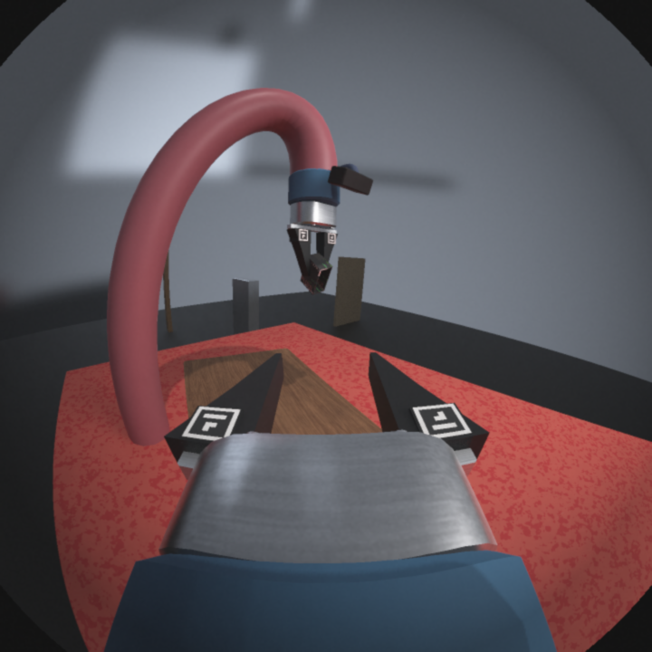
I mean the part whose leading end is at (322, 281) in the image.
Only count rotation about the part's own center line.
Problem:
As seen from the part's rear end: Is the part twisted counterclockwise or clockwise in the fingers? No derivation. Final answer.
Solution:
Clockwise
